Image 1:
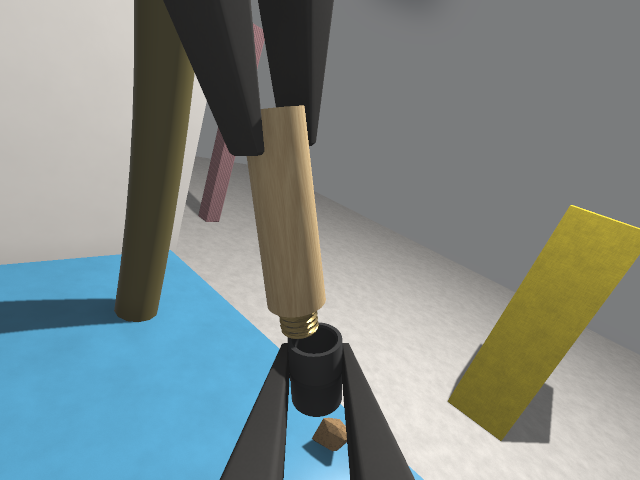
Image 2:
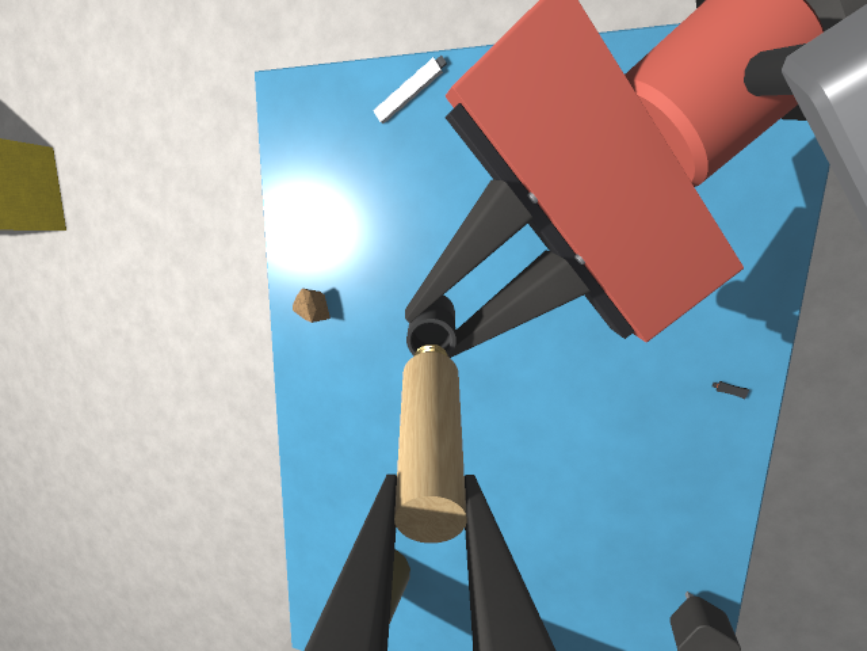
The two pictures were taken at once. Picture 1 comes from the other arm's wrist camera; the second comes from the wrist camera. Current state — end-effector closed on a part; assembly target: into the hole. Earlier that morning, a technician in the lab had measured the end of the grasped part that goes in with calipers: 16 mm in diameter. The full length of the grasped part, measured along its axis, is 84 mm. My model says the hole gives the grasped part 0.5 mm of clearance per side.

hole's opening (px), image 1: x=314, y=338
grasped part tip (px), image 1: x=299, y=328
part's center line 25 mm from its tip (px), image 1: x=293, y=273
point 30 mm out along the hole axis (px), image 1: x=312, y=270
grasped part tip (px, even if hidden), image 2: x=430, y=358
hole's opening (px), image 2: x=431, y=341
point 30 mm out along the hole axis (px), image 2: x=428, y=378
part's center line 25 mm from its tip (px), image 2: x=430, y=393
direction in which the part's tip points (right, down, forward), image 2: [0.02, -0.51, 0.86]
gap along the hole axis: 0.1 cm
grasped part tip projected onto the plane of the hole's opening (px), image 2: x=430, y=357
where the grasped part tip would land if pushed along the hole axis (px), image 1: x=300, y=330
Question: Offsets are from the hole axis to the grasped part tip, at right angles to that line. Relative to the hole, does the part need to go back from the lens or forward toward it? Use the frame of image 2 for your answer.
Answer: Forward toward the lens, 8 mm.
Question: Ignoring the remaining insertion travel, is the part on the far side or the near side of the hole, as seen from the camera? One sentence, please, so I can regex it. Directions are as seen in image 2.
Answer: It is on the far side.
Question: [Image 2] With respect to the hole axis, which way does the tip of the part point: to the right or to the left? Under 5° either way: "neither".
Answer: neither
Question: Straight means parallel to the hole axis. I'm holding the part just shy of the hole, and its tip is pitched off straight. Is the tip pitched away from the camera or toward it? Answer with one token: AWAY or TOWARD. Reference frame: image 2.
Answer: TOWARD
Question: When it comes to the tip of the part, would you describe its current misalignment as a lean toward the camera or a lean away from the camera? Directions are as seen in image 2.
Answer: Toward
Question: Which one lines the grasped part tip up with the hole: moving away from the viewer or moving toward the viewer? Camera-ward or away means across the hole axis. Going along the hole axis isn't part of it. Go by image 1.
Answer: toward
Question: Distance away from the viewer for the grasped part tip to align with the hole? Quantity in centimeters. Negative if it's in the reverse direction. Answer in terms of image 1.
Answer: -0.6
